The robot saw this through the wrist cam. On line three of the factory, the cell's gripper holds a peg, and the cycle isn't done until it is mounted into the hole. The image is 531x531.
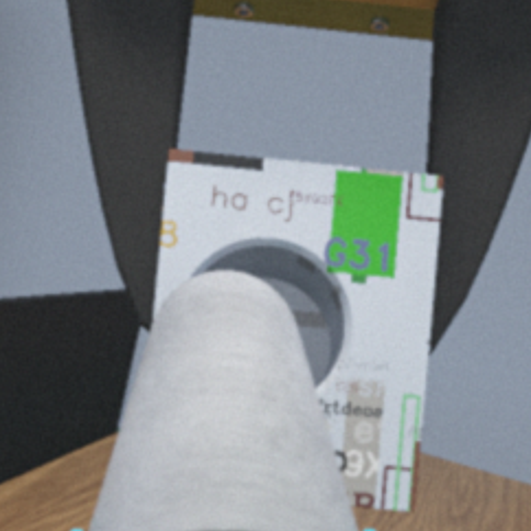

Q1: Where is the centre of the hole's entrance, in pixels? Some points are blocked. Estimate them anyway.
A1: (264, 325)

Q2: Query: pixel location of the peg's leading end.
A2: (224, 345)

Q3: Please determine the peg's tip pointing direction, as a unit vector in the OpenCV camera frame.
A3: [-0.05, -0.32, 0.95]

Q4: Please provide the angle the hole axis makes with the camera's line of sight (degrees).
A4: 8.4 degrees

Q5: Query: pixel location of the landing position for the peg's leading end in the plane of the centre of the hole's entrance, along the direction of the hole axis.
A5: (225, 350)

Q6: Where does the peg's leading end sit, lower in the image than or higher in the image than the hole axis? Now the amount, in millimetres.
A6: Lower, 5.0 mm

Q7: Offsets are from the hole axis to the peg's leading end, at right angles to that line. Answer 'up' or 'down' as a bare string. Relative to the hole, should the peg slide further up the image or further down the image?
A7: up

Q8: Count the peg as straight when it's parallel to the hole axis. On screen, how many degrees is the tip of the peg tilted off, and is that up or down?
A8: 20.5°, up

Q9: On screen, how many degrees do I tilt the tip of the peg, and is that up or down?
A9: 20.5°, down
